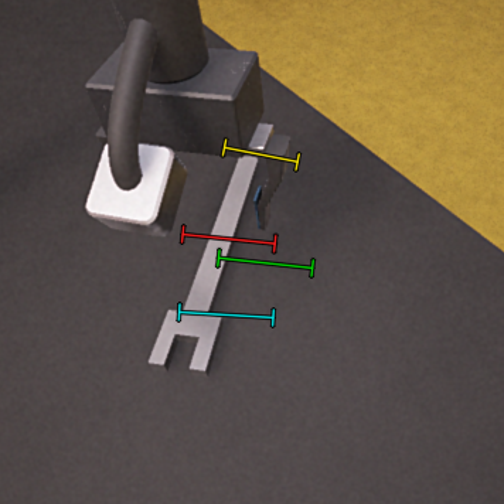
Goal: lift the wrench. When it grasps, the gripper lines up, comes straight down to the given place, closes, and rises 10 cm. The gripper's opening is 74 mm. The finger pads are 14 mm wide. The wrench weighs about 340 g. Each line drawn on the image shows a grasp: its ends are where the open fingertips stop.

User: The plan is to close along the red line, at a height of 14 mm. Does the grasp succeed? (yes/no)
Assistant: no
